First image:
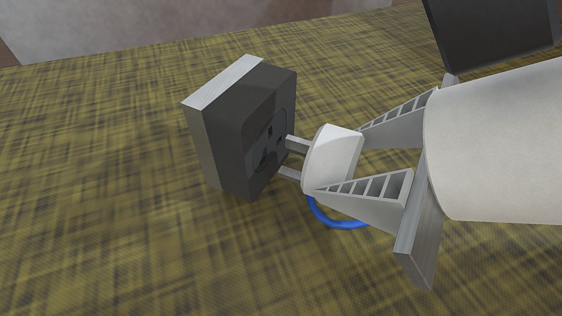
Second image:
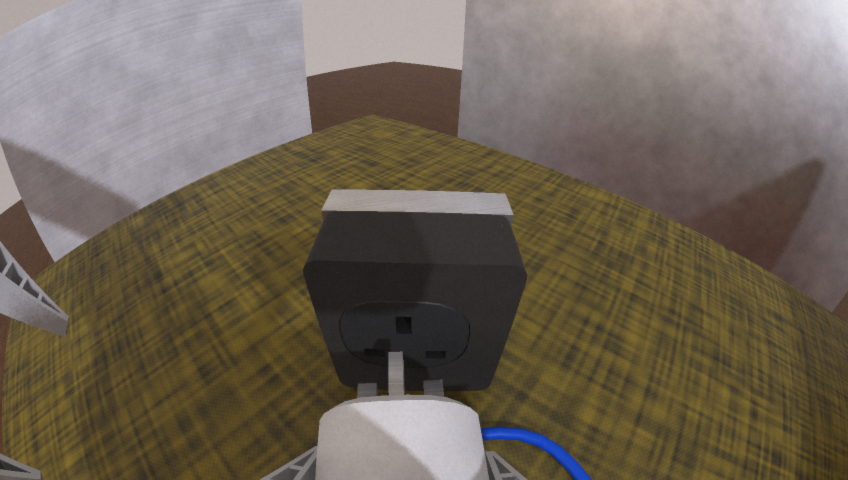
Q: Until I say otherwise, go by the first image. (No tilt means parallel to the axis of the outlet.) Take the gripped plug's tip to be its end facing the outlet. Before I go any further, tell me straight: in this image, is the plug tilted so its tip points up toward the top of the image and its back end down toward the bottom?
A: No
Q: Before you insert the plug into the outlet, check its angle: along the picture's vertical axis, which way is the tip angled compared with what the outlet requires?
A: Down
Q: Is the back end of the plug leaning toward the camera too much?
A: No
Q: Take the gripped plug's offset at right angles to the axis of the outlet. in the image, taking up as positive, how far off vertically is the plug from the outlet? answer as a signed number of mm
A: -1.3 mm
